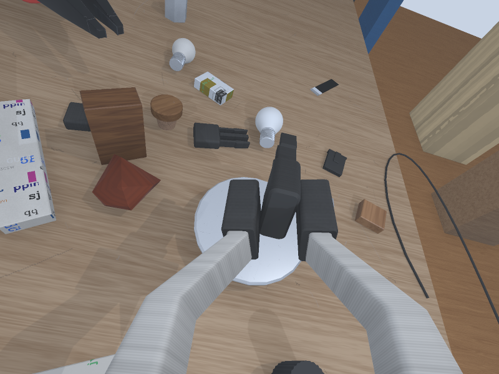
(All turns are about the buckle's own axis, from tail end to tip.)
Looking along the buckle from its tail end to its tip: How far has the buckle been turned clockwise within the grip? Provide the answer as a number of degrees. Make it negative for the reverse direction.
14
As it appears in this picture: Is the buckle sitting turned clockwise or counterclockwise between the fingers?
Clockwise
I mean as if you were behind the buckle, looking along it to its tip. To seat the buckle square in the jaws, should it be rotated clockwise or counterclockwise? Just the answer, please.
Counterclockwise
